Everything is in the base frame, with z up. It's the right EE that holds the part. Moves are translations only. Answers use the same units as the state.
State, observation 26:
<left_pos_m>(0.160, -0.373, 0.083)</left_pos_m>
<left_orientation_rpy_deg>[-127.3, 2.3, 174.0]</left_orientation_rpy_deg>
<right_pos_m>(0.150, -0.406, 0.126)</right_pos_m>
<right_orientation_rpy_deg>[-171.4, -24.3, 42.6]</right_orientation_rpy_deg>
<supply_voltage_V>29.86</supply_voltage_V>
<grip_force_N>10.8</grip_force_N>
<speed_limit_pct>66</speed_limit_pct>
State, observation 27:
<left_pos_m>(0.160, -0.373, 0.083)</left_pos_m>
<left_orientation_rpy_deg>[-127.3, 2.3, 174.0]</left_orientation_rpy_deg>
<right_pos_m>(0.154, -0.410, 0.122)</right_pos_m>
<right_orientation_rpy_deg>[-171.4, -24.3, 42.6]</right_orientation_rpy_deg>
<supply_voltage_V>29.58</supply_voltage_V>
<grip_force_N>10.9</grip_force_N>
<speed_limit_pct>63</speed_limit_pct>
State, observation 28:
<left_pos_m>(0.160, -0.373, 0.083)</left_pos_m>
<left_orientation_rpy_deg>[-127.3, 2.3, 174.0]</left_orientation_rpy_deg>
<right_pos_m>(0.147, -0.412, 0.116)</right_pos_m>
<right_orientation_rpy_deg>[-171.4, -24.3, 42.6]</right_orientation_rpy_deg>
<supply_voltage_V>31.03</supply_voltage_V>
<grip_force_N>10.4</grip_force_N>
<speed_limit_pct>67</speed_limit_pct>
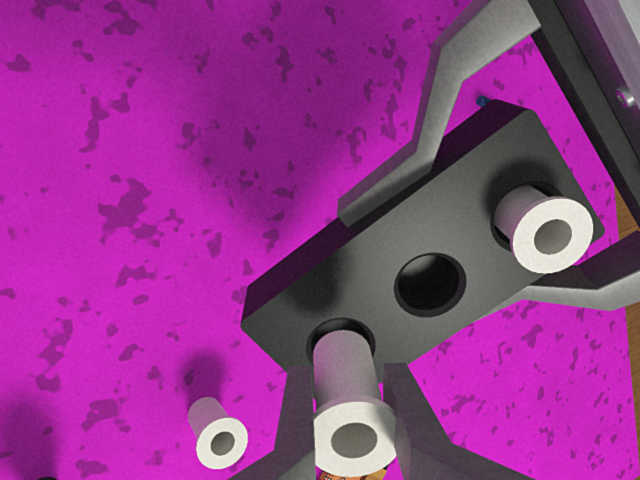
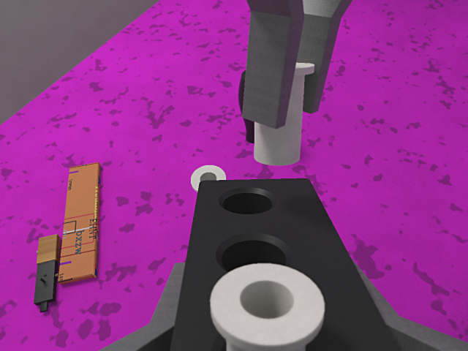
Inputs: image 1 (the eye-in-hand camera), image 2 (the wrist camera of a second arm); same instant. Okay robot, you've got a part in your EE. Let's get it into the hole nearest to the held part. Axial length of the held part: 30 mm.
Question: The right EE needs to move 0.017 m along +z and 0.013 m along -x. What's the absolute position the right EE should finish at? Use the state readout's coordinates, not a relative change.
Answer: (0.134, -0.412, 0.133)
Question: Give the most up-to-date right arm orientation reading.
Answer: [-171.4, -24.3, 42.6]
